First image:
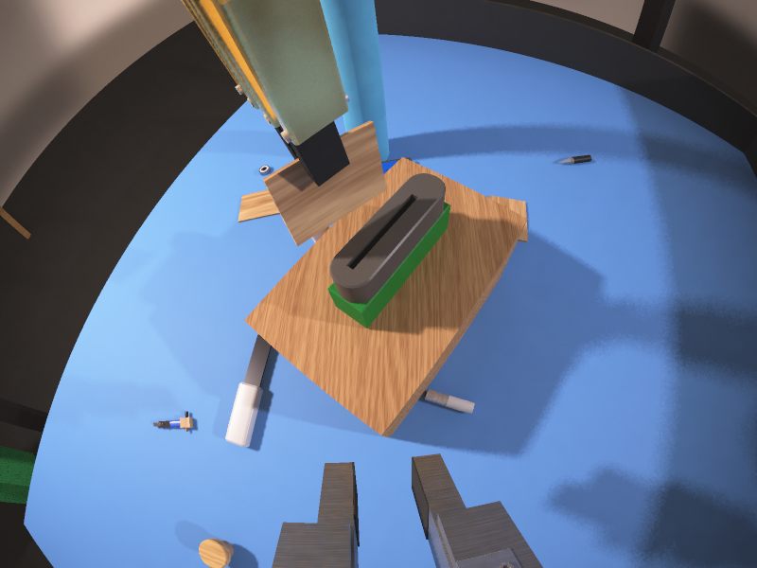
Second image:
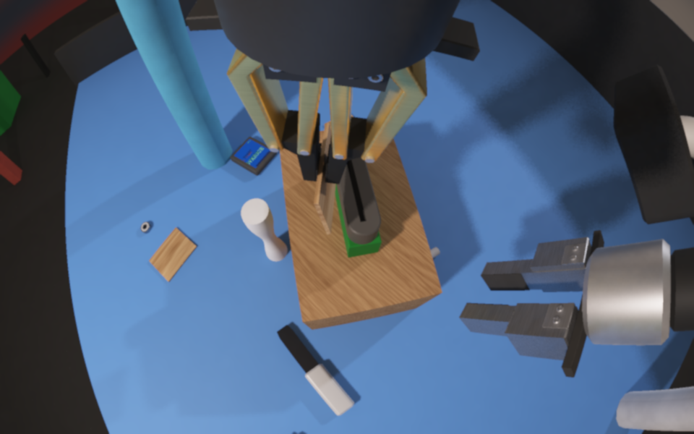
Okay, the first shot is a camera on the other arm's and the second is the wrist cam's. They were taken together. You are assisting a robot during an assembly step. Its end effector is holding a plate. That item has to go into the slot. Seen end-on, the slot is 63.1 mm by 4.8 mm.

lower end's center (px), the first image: (342, 215)
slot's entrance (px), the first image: (384, 228)
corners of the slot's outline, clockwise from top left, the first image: (411, 193), (418, 197), (353, 269), (346, 265)
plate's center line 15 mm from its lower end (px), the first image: (335, 196)
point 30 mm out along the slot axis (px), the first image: (380, 193)
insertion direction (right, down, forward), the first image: [0.08, 0.46, 0.88]
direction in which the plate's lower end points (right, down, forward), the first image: [0.16, 0.55, 0.82]
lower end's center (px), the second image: (332, 196)
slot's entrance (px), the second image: (355, 185)
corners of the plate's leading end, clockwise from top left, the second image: (334, 162), (338, 162), (331, 234), (327, 234)
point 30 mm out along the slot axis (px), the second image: (357, 164)
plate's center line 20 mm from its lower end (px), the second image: (328, 182)
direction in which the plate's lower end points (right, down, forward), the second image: [0.09, 0.44, 0.89]
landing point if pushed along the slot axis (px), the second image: (333, 202)
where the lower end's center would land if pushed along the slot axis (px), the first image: (345, 227)

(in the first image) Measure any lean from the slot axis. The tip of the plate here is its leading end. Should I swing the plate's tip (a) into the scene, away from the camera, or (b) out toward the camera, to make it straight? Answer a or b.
a

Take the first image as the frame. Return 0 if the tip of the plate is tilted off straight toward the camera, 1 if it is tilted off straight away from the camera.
0

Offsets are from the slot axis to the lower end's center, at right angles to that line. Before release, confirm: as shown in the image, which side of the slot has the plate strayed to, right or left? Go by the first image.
Left

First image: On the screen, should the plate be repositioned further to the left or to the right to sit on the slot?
It should be repositioned further to the right.

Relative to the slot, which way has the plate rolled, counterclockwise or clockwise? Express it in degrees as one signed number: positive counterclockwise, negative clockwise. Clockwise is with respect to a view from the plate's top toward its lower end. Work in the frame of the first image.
-15

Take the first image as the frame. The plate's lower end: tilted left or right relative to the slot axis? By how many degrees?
3° right

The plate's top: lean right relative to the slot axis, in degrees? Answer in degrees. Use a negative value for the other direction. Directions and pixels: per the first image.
-3

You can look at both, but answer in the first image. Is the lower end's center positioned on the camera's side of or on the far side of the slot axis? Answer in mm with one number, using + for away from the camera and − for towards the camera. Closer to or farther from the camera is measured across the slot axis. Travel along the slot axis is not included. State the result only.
6.6

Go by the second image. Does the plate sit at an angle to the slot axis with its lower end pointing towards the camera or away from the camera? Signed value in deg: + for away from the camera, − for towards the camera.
-1
